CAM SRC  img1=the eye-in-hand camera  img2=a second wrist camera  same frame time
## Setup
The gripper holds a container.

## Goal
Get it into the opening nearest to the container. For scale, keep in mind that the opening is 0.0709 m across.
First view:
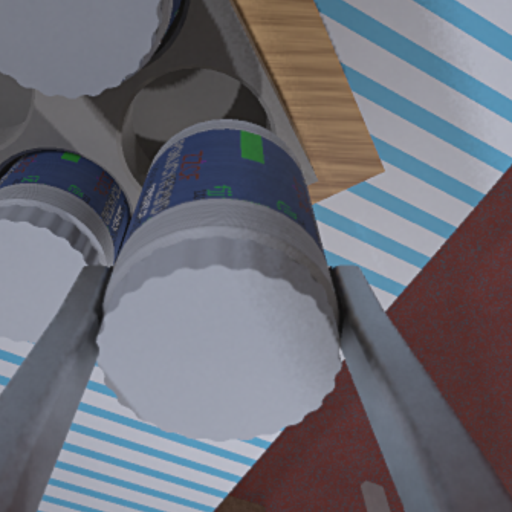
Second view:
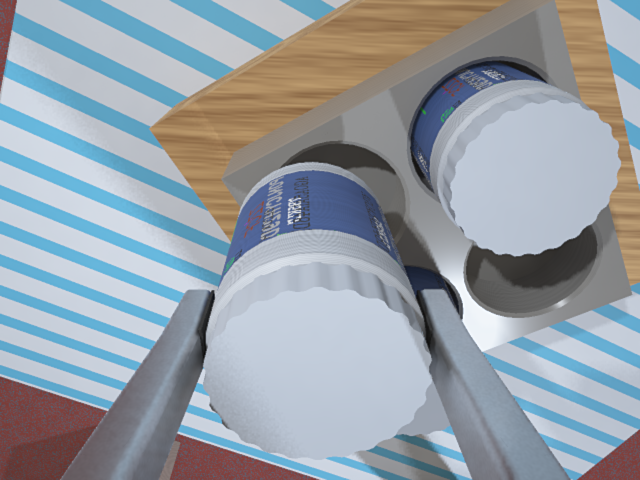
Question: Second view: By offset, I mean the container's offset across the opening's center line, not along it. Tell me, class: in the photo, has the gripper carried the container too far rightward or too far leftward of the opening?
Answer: It has carried it too far leftward.
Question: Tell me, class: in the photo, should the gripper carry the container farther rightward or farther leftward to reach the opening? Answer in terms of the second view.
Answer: It should carry it farther rightward.
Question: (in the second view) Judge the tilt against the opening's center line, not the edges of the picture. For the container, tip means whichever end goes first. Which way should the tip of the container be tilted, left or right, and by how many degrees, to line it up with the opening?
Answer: Right, 2 degrees
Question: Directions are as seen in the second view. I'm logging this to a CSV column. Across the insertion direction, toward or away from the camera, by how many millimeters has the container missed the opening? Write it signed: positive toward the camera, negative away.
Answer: 7
